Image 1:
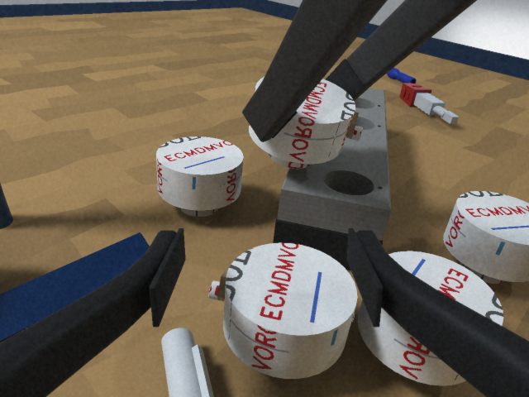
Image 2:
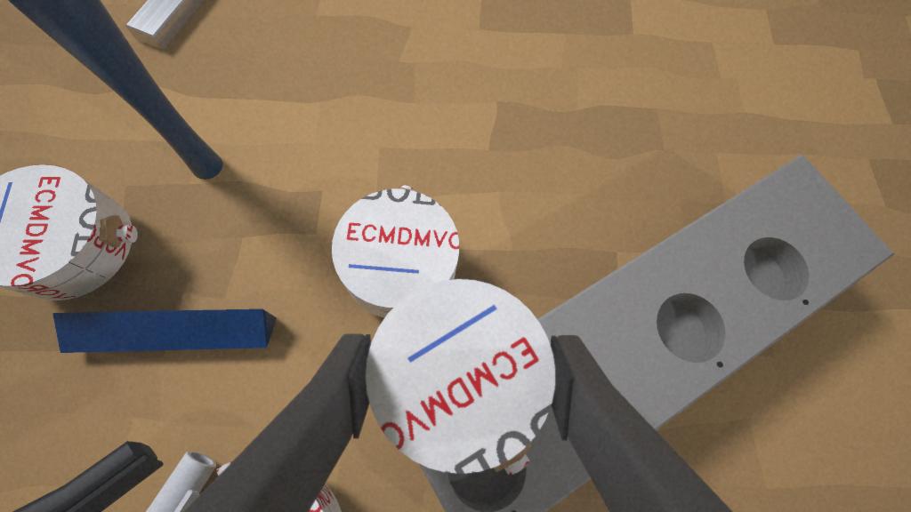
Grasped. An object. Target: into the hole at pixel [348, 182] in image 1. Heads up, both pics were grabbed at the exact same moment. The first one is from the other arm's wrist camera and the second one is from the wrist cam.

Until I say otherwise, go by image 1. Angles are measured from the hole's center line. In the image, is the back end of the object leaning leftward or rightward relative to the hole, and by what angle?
Rightward, 6°
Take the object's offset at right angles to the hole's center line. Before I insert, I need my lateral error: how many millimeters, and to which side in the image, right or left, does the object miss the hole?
31 mm, left
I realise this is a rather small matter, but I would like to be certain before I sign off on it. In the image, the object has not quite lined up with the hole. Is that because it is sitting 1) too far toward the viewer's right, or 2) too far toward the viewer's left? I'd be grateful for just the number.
2
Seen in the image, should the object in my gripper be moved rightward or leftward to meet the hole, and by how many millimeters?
Rightward, 31 mm
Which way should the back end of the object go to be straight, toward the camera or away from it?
Away from the camera, by 9°.
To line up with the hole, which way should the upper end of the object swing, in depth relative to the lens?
Away from the lens
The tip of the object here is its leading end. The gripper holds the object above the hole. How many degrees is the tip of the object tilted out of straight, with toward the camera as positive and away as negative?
-9°
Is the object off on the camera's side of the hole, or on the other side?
the other side
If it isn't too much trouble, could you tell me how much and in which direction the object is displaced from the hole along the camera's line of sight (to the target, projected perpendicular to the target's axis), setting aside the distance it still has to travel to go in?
10 mm away from the camera
